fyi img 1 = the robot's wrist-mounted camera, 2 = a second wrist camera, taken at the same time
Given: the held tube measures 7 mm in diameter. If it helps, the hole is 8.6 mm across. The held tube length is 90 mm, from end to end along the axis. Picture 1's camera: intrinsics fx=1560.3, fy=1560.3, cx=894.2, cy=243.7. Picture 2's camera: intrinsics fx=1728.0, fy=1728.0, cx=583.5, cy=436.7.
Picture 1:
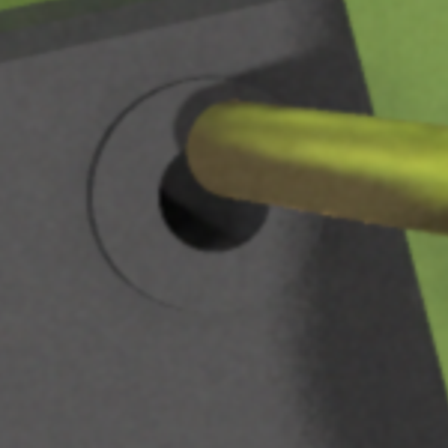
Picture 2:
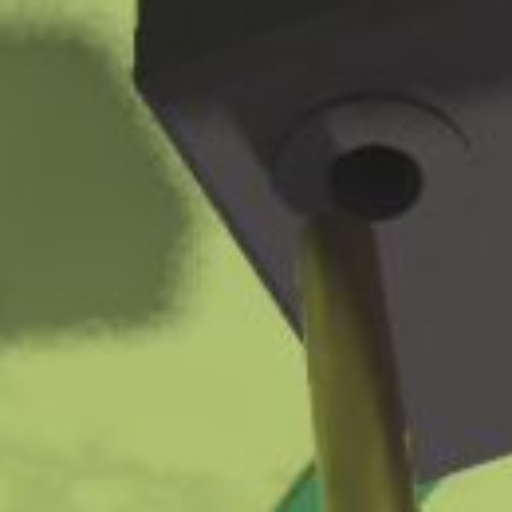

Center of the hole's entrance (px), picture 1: [216, 196]
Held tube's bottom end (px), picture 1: [233, 148]
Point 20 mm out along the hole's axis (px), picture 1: [343, 214]
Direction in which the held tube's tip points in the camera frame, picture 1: [-0.80, -0.12, 0.59]
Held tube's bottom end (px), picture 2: [335, 245]
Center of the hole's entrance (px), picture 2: [374, 183]
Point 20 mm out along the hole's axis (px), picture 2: [390, 340]
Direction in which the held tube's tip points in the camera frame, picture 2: [-0.18, -0.63, 0.75]
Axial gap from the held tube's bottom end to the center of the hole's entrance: 6.0 mm
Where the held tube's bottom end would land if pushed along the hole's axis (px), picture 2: [332, 200]
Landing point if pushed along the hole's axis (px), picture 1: [198, 145]

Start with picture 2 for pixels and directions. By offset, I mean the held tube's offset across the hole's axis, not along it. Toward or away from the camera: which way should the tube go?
Toward the camera

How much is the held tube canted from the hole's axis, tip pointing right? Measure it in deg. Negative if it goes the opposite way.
-1.9

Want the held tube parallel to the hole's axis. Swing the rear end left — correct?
Yes

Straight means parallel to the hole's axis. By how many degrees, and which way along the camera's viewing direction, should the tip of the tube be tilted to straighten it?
7.0° toward the camera

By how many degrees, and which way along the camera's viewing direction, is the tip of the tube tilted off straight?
7.0° away from the camera

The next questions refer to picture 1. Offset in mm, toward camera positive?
1.8 mm

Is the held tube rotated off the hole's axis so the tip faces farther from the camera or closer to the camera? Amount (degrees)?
Closer, 7.2°
